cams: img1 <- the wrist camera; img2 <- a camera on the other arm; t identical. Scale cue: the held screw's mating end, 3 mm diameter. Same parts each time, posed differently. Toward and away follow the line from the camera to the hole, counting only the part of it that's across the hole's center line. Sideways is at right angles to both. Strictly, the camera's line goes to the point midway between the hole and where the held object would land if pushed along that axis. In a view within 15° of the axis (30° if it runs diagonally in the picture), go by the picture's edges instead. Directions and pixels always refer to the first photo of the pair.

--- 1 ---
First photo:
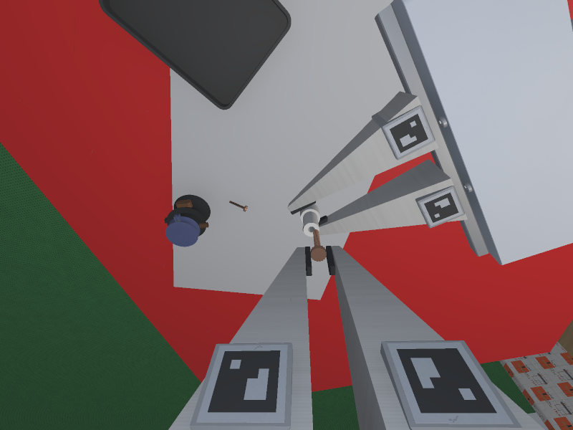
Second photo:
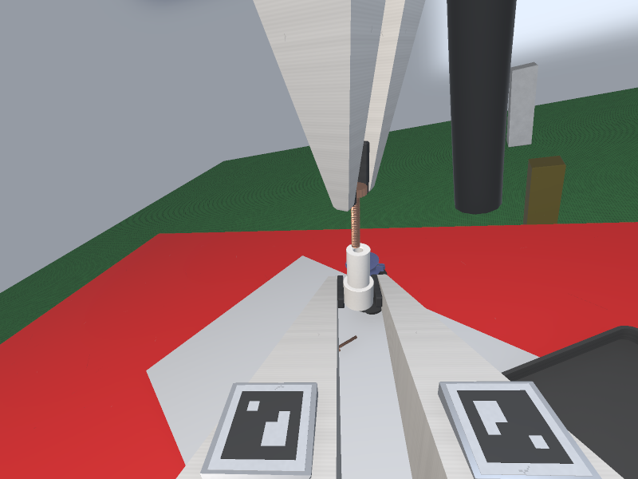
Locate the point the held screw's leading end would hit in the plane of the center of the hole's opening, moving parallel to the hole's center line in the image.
[315, 229]

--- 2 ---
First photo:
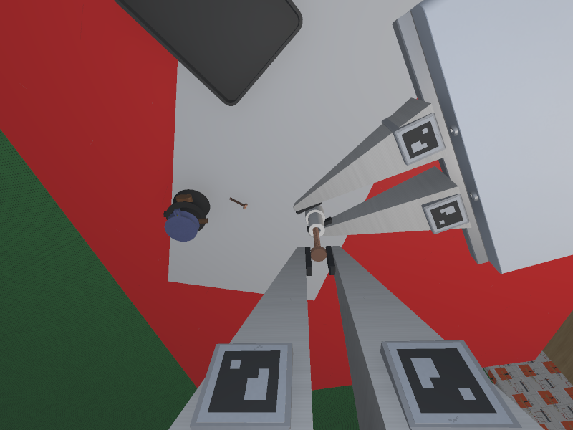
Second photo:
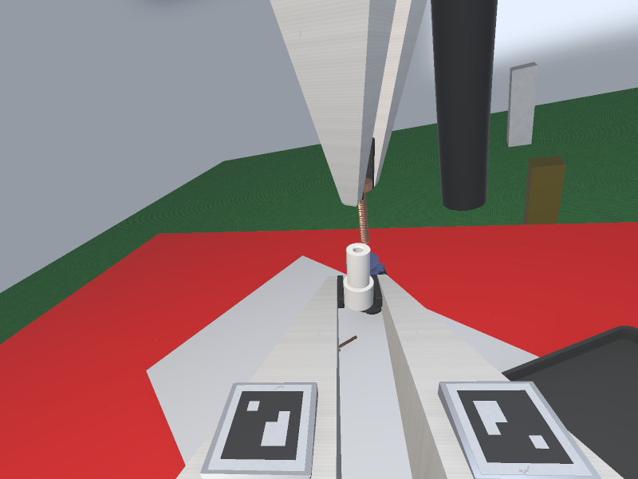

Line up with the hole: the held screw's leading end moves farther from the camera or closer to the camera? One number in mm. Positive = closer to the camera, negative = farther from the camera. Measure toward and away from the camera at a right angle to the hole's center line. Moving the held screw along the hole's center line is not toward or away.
-2.3

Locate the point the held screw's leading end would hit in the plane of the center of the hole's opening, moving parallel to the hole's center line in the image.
[315, 226]

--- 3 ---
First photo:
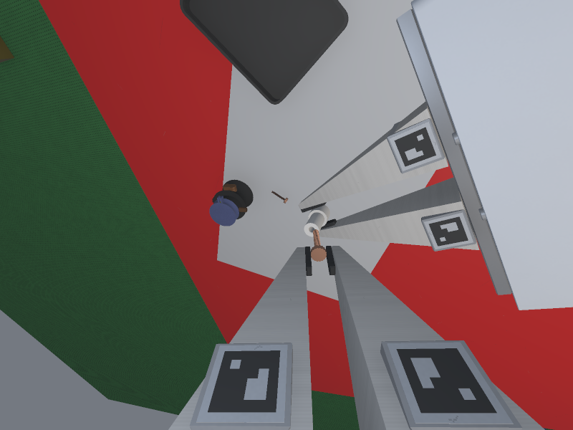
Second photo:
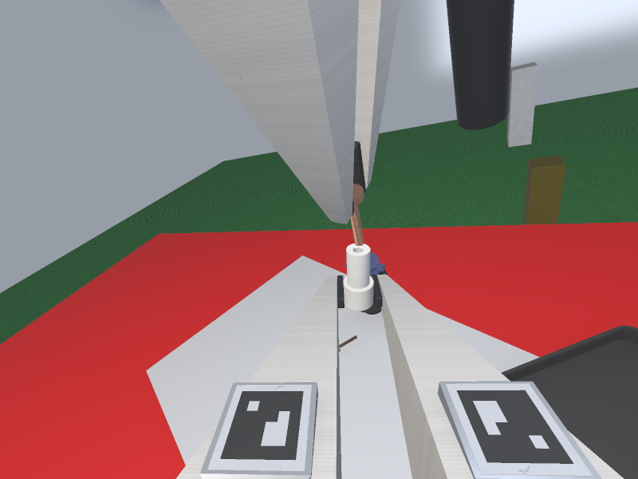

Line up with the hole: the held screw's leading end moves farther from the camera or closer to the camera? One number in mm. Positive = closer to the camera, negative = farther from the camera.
-3.2

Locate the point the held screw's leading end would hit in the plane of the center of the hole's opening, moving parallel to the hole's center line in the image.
[317, 227]

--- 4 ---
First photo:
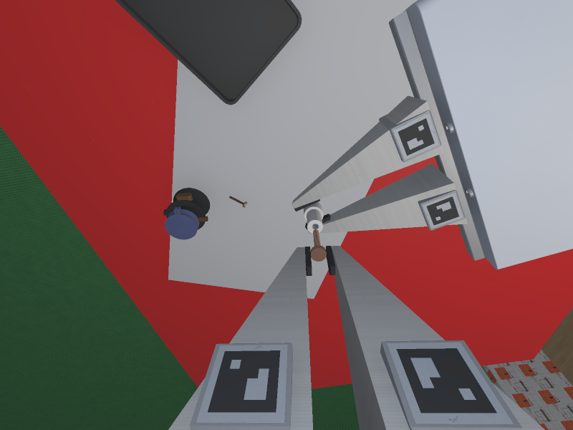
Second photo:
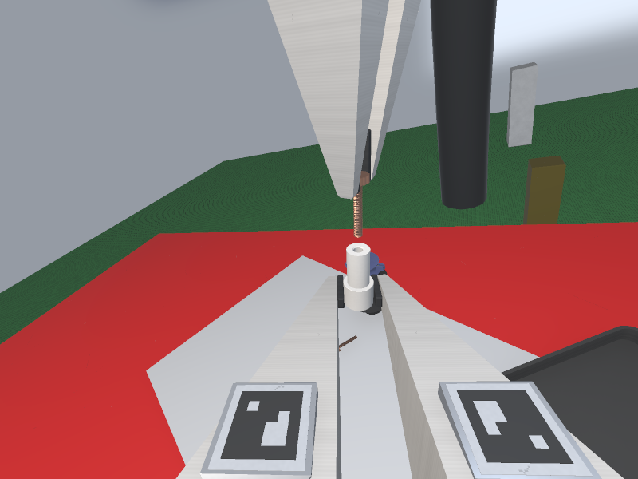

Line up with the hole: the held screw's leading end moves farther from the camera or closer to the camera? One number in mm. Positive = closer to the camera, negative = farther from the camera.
0.0

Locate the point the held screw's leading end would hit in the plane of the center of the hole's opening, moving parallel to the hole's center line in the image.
[315, 226]
